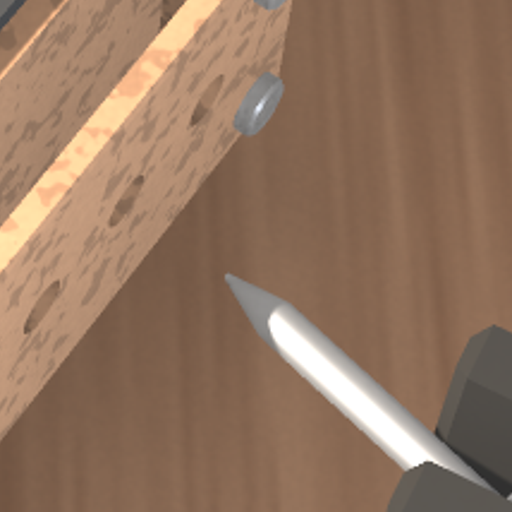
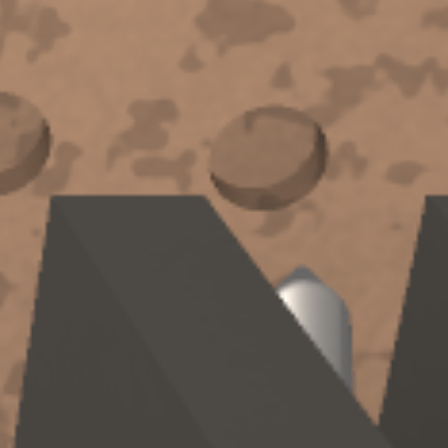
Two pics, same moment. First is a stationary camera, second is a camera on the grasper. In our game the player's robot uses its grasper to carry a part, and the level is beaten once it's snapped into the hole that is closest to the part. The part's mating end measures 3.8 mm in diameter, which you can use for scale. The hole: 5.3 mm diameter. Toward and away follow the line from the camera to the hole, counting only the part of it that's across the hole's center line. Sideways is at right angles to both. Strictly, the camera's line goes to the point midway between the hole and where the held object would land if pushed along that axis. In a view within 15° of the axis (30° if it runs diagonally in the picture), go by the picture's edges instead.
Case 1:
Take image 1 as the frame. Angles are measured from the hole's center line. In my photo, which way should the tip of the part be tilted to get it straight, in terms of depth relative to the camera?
Toward the camera

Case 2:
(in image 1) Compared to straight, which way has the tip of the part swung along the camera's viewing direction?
Away from the camera

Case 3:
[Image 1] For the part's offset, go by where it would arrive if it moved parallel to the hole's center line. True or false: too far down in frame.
True

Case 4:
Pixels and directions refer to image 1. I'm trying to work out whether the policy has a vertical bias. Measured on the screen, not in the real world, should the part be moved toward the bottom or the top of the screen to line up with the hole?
Top

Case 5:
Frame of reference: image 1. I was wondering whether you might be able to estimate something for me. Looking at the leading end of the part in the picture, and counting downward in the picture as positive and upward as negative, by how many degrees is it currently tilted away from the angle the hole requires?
-9°

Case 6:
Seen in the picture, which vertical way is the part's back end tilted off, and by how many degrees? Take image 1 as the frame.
Down, 9°

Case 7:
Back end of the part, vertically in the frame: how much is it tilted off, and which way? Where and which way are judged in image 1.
9°, down
